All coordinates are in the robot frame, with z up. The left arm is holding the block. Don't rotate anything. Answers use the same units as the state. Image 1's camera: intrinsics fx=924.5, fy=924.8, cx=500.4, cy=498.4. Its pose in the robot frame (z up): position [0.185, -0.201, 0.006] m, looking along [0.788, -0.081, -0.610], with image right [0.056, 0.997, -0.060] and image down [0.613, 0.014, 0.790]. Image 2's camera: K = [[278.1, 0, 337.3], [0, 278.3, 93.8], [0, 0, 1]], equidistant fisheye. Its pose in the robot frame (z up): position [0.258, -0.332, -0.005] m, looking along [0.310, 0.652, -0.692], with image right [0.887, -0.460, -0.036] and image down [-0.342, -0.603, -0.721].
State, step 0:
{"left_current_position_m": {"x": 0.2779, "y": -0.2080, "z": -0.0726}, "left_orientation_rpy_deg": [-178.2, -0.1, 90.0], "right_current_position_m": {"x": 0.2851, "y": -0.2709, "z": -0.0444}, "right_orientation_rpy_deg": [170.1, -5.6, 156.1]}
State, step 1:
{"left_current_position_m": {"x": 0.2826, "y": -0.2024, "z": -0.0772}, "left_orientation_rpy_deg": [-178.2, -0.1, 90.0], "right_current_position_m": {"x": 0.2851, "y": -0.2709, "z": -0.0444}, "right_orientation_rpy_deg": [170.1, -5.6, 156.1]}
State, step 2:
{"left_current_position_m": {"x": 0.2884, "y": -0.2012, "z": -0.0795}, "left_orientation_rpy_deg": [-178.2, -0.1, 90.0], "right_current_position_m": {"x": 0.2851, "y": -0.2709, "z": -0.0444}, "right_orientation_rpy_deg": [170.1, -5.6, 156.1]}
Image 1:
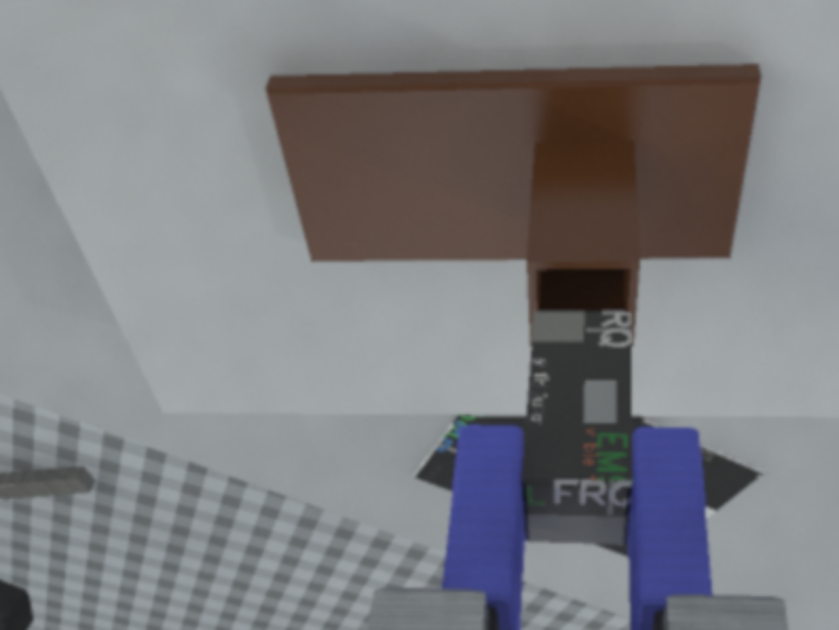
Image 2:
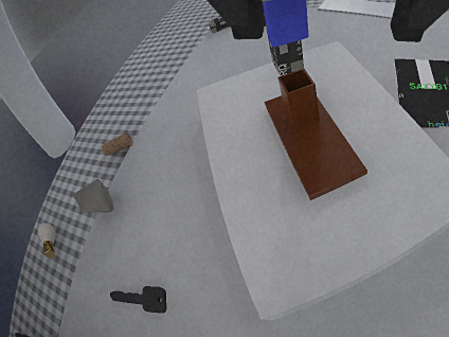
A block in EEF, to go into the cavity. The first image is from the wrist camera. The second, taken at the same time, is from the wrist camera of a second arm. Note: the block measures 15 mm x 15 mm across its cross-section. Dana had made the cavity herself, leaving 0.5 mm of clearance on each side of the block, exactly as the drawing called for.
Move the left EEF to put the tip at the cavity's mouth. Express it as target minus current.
{"x": 0.0032, "y": 0.0000, "z": -0.0130}
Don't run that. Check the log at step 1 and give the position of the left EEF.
{"x": 0.2826, "y": -0.2024, "z": -0.0772}
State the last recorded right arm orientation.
[170.1, -5.6, 156.1]
